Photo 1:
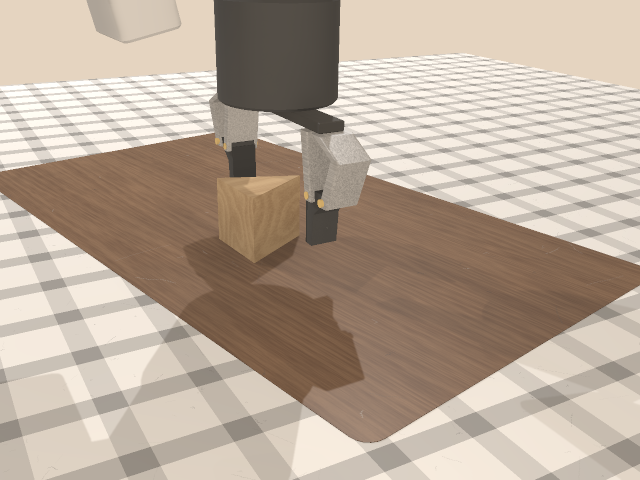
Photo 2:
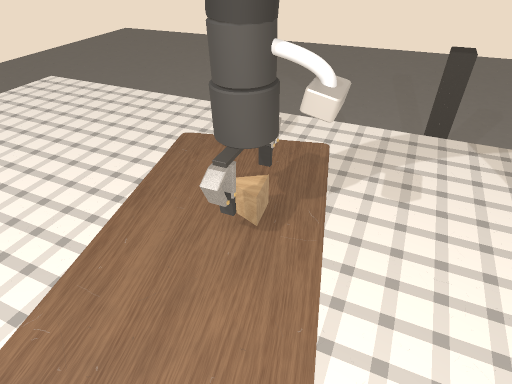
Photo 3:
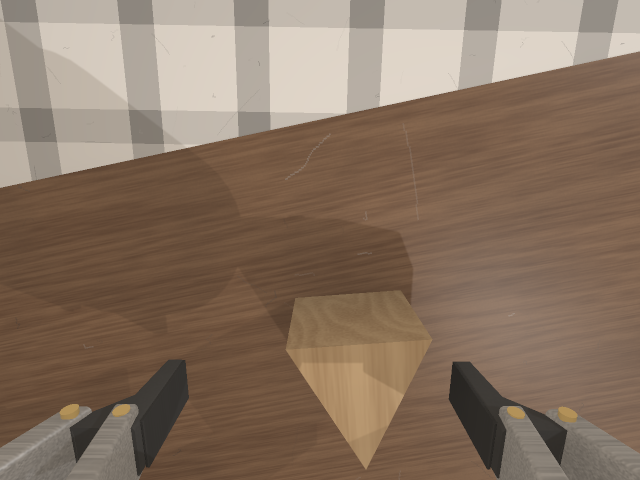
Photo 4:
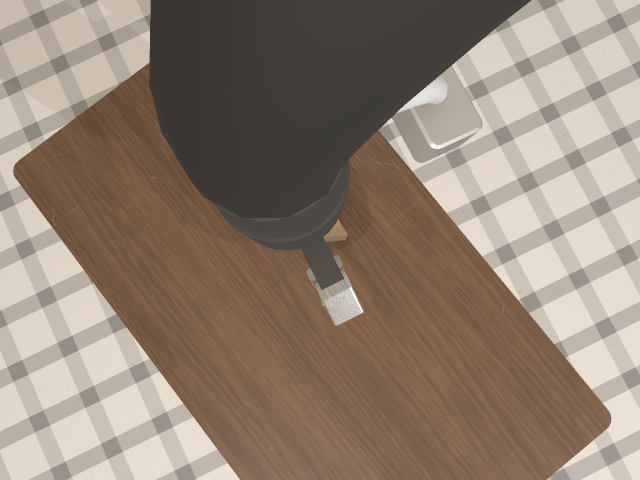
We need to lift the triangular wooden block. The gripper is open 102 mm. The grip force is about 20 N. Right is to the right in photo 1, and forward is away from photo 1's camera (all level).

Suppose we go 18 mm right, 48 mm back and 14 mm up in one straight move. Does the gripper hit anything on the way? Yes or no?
Yes
